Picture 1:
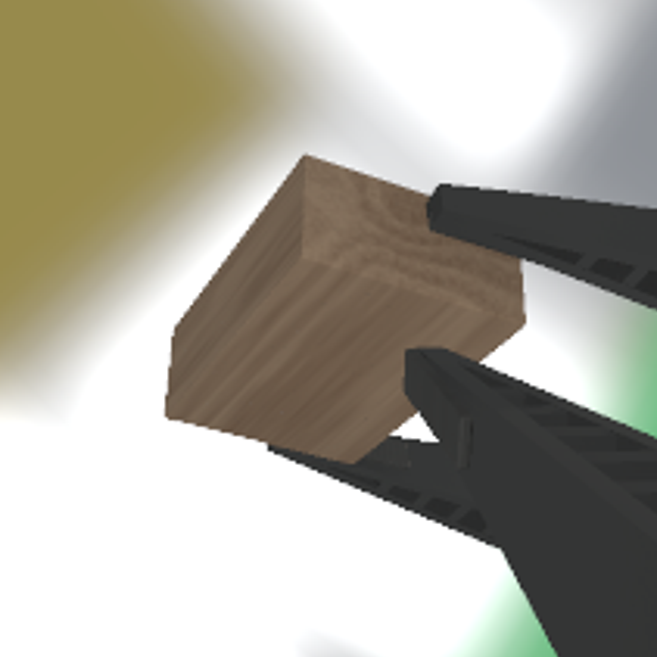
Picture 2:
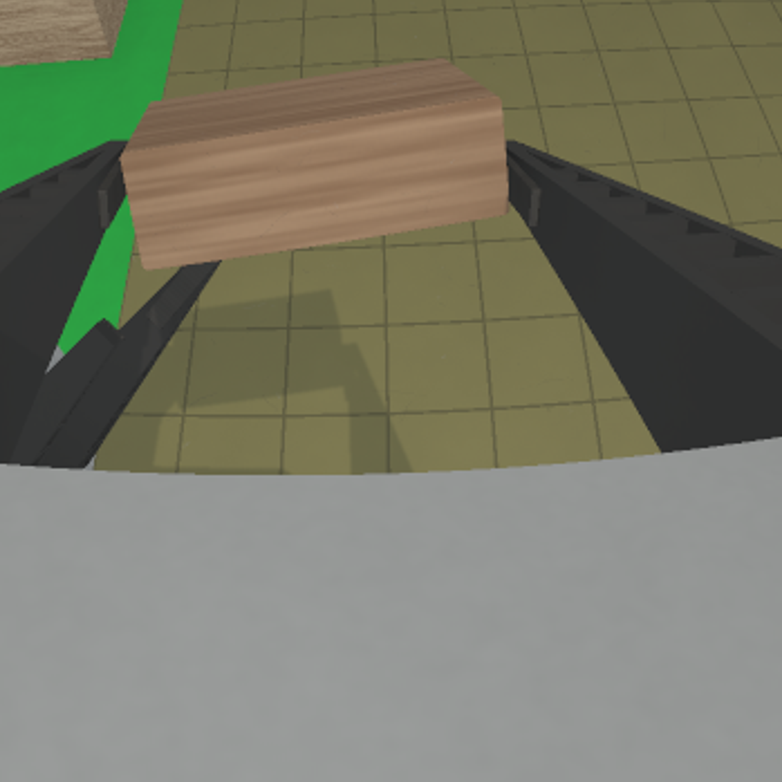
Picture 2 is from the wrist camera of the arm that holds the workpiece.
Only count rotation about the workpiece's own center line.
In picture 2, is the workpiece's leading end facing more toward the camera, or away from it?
away
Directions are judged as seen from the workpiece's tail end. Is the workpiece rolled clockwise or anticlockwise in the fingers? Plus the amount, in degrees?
8 degrees anticlockwise
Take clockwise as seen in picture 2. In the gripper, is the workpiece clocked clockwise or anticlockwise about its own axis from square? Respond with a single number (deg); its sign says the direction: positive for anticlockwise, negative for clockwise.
8
